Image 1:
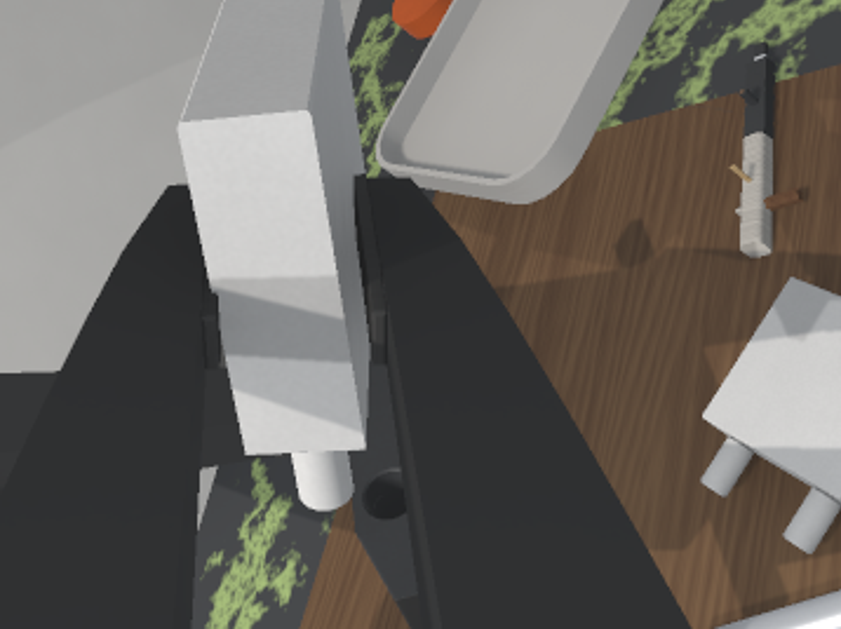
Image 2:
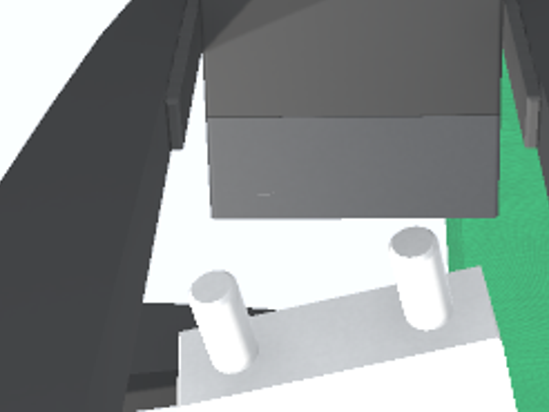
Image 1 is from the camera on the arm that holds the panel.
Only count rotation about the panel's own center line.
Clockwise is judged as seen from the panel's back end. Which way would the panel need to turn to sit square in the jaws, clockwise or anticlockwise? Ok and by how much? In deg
6° anticlockwise
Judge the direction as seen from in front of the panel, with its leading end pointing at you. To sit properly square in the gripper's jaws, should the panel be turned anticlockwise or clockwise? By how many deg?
6° clockwise
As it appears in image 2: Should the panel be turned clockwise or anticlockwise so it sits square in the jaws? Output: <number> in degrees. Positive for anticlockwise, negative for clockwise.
-6
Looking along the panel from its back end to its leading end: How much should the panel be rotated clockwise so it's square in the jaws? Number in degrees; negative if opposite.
-6
